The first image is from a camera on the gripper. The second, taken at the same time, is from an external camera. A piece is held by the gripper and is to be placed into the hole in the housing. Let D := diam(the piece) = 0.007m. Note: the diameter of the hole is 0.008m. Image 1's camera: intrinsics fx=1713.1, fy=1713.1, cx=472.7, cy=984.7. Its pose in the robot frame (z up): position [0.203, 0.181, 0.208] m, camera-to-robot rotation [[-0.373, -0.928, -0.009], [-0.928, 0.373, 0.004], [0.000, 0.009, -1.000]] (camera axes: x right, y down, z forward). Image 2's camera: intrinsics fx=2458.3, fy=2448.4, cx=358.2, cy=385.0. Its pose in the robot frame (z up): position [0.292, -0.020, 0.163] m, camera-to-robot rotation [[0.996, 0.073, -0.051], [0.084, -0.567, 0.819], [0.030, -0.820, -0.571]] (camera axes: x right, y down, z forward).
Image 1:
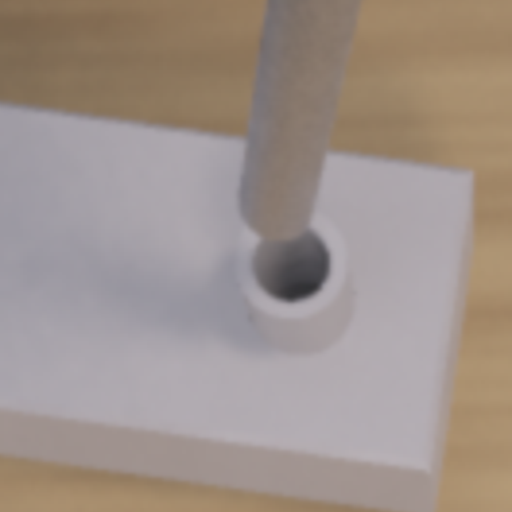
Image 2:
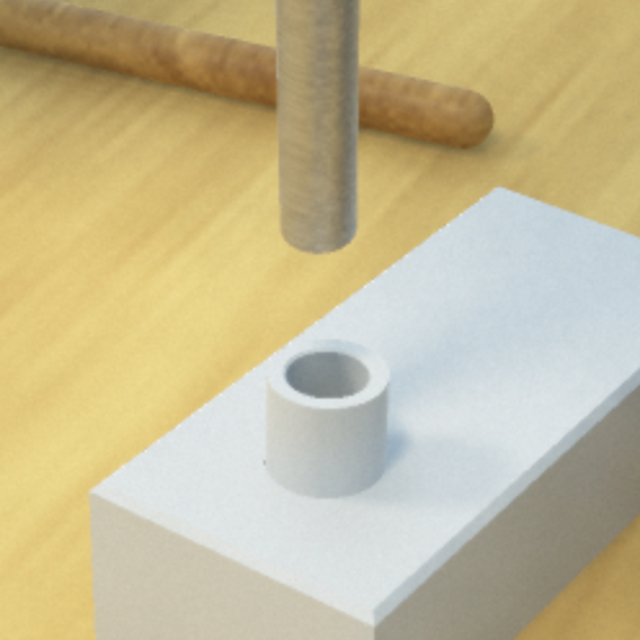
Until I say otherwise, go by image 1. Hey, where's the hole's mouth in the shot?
(290, 261)
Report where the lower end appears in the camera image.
(275, 205)
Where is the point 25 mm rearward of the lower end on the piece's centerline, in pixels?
(306, 42)
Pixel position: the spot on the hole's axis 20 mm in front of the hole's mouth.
(267, 171)
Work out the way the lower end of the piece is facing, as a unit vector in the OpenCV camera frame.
[-0.21, 0.07, 0.98]
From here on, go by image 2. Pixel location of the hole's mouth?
(327, 372)
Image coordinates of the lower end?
(318, 226)
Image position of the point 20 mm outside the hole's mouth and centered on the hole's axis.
(333, 190)
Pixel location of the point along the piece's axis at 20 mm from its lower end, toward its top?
(317, 58)
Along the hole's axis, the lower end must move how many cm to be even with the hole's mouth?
1.59 cm
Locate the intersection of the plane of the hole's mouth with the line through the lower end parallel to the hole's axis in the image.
(314, 370)
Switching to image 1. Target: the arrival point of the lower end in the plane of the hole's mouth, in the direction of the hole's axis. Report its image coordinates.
(293, 274)
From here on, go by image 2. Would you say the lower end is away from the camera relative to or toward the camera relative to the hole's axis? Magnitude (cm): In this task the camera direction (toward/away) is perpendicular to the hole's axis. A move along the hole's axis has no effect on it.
Away, 0.03 cm
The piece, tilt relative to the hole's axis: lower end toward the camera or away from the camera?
Away
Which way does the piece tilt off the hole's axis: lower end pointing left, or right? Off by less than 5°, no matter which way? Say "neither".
neither
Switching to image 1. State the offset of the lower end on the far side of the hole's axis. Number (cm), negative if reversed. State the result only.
-0.13
